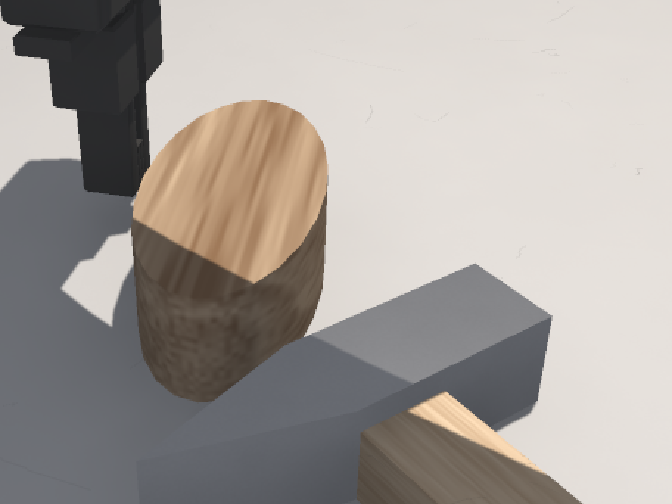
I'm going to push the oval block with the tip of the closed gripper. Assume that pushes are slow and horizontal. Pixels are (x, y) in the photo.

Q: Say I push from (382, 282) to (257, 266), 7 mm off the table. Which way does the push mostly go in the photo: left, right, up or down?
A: left

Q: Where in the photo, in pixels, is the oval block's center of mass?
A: (234, 234)

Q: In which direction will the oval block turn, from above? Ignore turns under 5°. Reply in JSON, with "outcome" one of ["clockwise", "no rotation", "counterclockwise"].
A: {"outcome": "no rotation"}
